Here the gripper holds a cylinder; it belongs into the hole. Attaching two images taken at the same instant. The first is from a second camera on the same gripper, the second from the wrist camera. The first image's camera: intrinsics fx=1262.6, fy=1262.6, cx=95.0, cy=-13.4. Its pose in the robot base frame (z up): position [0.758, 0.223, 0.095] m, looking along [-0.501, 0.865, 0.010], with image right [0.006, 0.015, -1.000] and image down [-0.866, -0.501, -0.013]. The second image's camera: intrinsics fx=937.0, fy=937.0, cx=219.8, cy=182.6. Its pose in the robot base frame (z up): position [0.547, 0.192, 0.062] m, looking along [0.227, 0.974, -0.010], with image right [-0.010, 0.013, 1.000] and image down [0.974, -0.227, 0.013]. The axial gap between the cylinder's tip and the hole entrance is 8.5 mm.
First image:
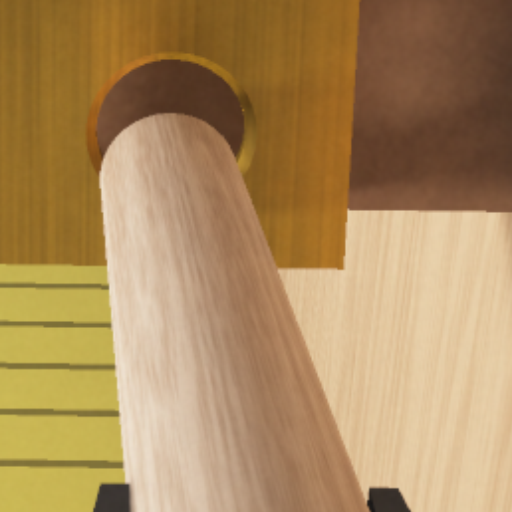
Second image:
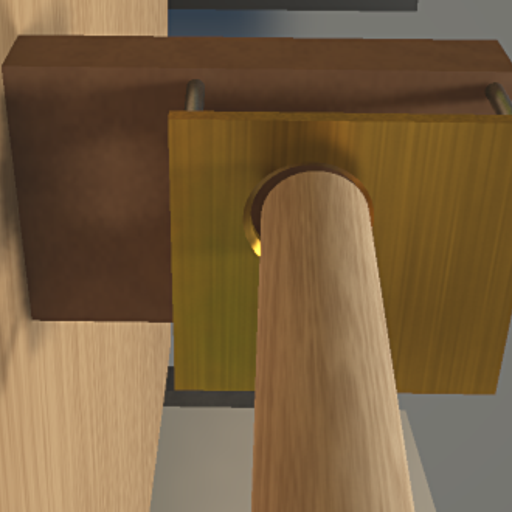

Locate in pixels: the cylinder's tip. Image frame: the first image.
[168, 178]

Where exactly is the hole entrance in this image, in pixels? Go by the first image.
[171, 134]

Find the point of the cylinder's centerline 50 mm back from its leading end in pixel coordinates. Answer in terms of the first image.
[196, 301]

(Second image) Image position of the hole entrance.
[308, 219]

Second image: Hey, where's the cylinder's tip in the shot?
[314, 217]

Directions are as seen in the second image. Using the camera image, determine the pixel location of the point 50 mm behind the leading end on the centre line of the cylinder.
[322, 353]

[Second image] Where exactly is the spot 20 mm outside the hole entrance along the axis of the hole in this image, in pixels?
[313, 264]

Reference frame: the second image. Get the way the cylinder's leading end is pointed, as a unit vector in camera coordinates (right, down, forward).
[0.06, -0.50, 0.86]

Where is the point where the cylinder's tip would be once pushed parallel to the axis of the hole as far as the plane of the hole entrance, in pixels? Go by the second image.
[312, 199]

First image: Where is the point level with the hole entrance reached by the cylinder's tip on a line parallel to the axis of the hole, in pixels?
[167, 162]

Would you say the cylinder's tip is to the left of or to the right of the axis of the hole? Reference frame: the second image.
right

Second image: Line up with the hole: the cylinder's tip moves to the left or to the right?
left

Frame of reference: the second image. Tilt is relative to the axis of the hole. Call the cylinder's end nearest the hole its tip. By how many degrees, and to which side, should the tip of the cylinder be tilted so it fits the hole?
2° to the left

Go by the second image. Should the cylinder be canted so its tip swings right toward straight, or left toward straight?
Left

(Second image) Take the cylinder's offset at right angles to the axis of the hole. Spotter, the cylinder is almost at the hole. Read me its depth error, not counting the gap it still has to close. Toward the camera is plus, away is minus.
+6 mm

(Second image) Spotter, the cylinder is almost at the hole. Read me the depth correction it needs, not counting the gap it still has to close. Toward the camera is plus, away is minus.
-6 mm
